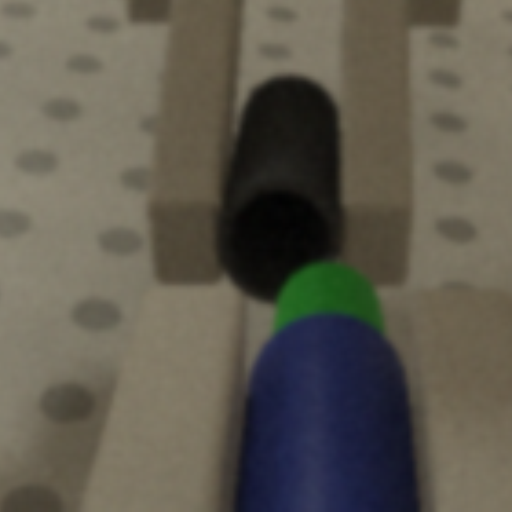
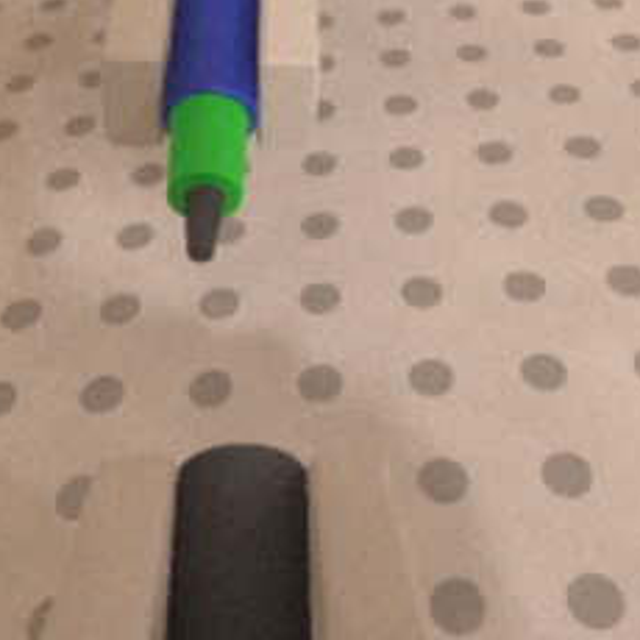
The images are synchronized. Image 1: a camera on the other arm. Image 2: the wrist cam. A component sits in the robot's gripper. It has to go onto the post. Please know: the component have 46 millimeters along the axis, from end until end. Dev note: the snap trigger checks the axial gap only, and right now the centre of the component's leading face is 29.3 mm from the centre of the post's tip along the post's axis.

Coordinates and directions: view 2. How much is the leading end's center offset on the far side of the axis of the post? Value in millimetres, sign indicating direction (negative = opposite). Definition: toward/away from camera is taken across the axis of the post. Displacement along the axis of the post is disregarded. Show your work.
View 2: leading end at x=242, y=476, post at x=200, y=254
View 1: leading end at x=279, y=242, post at x=329, y=275
Let g be the gap along the axis, d the offset away from view 2's camera, and s the offset to the right in view 2
s ≈ 7.4 mm
In view 2 it looks 28.5 mm out along the axis: 0.82 g + 0.58 d - 0.02 s = 28.5
In view 1 it looks 4.1 mm out along the axis: 0.4 g - 0.92 d - 0.02 s = 4.1
Solving: g = 29.2 mm, d = 8.1 mm
=> 8.1
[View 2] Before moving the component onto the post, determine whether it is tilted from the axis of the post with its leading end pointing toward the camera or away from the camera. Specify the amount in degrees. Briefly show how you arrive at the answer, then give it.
If it were straight, the component would be seen about 65° from end-on
It's seen about 63° from end-on
Its rear end leans 65 - 63 = 2° toward the camera, so its leading end points away from the camera
=> away, 2°
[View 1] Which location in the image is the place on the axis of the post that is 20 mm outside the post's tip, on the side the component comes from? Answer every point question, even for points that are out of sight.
x=330, y=209
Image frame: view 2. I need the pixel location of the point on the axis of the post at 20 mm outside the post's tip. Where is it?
x=192, y=378
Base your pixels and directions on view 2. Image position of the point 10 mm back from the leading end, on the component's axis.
x=240, y=554
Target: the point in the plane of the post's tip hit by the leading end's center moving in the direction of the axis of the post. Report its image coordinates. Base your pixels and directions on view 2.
x=247, y=287
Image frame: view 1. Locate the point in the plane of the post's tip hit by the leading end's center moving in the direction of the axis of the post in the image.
x=269, y=344
